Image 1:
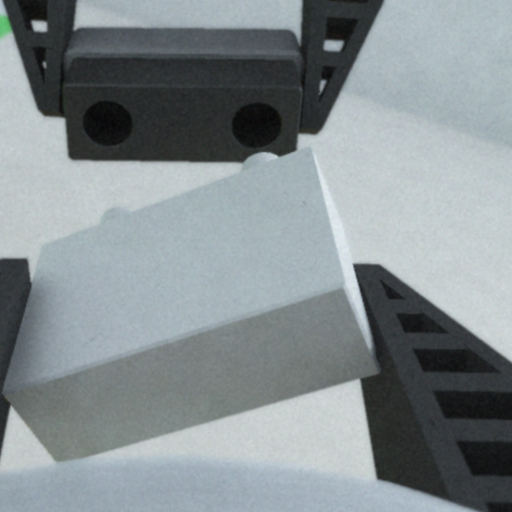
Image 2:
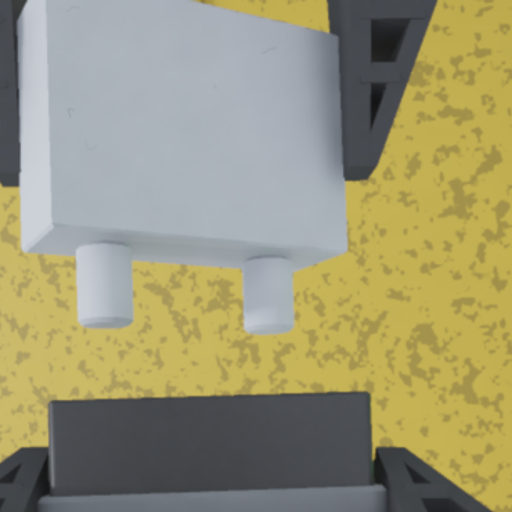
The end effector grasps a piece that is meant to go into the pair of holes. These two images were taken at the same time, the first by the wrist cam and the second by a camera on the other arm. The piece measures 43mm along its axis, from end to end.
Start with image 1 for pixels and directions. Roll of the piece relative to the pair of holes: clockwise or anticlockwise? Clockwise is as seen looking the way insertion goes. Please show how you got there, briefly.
Across its leading end, its midline runs from (103, 229) to (283, 163)
Matched to the pair of holes, that would run from (92, 195) to (289, 198)
So it's rolled about 24° anticlockwise
So: anticlockwise
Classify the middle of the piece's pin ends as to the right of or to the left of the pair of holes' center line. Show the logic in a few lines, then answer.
Leading end at (190, 197), pair of holes at (181, 125)
Gap along the axis ≈ 10.4 mm
Pushed straight in, it lands at (191, 166)
Its miss has a component of 10.4 px to the right
Scale that way ≈ 5.76 px/mm
Offset = 10.4 / 5.76 = 1.8 mm
So: right
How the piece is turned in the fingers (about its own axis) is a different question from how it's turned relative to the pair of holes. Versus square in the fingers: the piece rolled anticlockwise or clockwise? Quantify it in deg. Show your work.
Across its leading end, its midline runs from (103, 229) to (283, 163)
Square in the fingers, that would run from (92, 195) to (289, 198)
So it's rolled about 24° anticlockwise
So: anticlockwise, 24°
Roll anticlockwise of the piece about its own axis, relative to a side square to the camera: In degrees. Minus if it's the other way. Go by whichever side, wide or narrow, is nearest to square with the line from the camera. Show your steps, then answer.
Across its leading end, its midline runs from (103, 229) to (283, 163)
Square to the camera, that would run from (92, 196) to (289, 198)
So it's rolled about 24° anticlockwise
So: 24
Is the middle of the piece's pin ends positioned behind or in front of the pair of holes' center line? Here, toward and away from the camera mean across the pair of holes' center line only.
behind
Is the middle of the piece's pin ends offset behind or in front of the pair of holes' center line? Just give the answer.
behind
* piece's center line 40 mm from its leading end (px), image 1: (188, 365)
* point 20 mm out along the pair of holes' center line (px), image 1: (179, 185)
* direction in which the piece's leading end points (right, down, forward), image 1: [0.02, -0.57, 0.82]
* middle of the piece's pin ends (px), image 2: (191, 328)
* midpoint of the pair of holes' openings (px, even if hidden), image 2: (208, 398)
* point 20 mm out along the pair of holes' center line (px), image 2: (203, 247)
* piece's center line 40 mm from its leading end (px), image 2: (182, 50)
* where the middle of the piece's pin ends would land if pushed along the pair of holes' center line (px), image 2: (194, 402)
